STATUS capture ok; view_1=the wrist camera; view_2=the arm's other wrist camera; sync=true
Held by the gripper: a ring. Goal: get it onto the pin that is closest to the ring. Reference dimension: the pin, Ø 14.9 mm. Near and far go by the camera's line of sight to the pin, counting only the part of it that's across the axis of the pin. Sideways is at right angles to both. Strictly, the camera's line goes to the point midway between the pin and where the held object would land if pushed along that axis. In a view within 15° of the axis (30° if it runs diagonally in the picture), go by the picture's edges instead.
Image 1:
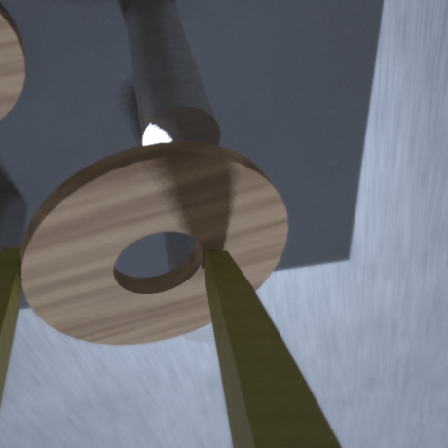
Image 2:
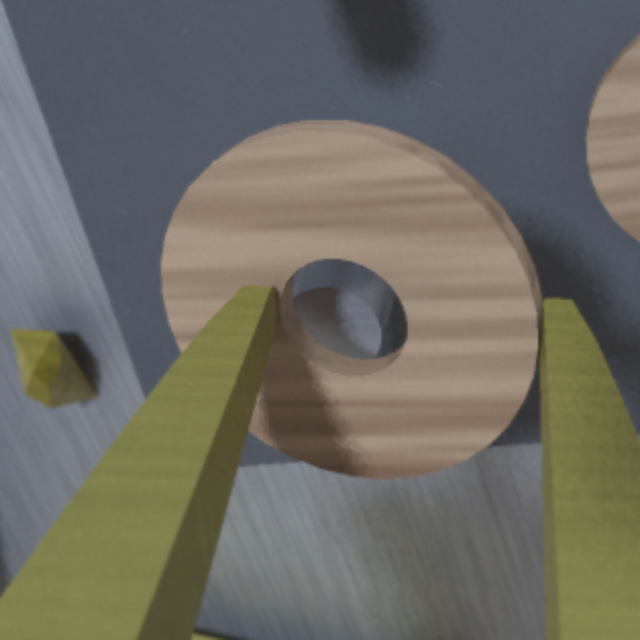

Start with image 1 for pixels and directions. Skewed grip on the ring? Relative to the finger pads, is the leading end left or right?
left
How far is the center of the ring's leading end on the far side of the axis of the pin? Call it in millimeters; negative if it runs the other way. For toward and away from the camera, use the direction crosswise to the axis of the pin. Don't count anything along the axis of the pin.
12.2
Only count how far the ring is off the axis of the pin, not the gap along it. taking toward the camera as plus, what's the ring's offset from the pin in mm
-12.2 mm
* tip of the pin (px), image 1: (181, 139)
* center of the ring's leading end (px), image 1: (152, 247)
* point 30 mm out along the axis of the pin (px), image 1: (211, 258)
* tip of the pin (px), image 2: (330, 332)
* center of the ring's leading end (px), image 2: (353, 303)
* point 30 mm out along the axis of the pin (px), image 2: (282, 459)
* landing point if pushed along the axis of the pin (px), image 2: (373, 250)
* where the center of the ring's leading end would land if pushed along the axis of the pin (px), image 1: (145, 193)
